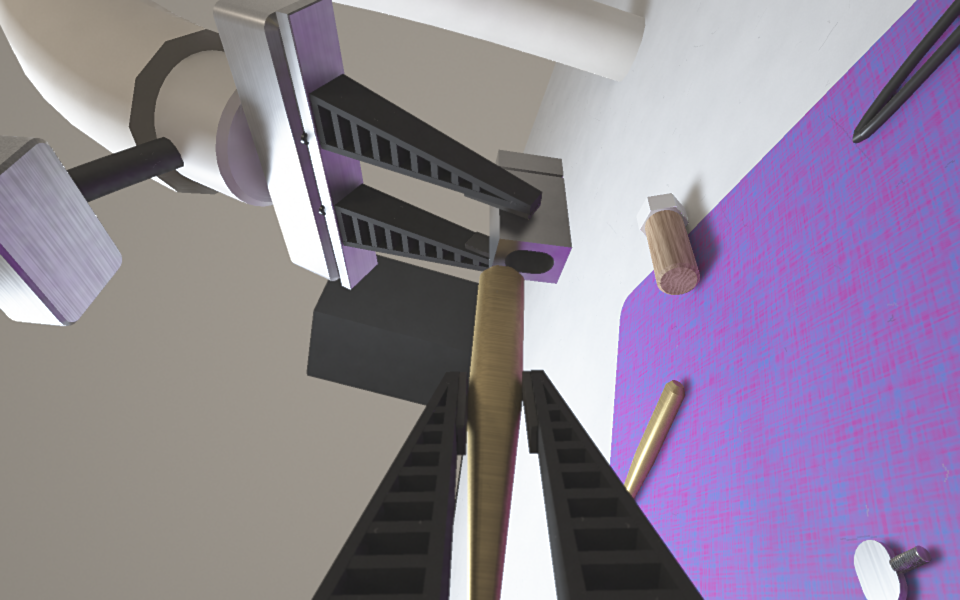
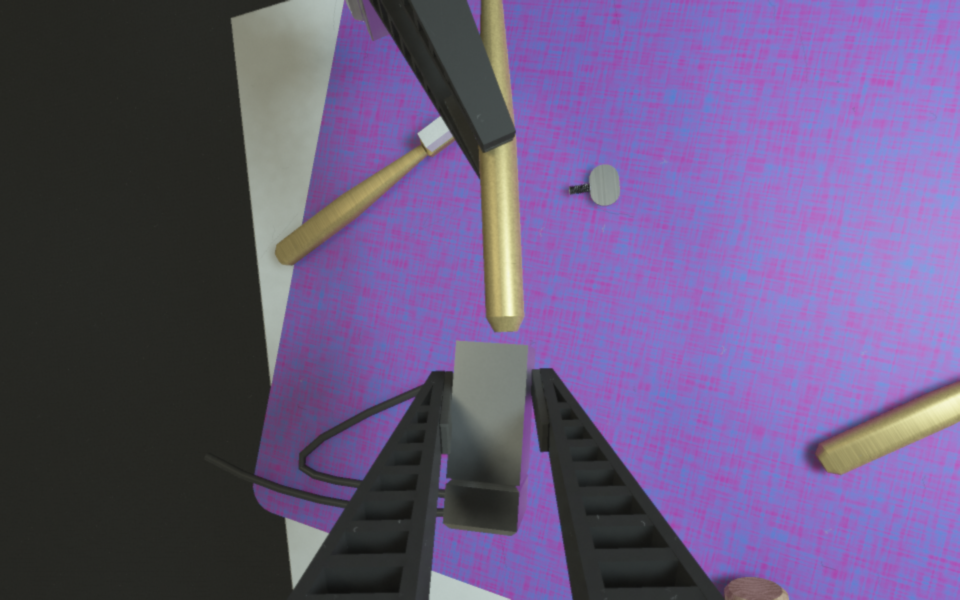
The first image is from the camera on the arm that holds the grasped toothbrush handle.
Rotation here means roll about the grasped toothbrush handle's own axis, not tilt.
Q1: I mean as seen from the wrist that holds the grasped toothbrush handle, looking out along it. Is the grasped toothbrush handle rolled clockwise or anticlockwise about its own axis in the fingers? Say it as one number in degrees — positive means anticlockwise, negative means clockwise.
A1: -10

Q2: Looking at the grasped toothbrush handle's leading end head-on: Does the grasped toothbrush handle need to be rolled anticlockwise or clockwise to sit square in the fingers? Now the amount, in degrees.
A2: clockwise, 10°

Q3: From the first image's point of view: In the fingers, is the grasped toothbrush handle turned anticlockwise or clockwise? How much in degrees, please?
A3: clockwise, 10°

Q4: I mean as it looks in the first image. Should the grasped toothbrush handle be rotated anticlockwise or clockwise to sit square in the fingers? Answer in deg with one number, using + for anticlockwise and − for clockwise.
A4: 10
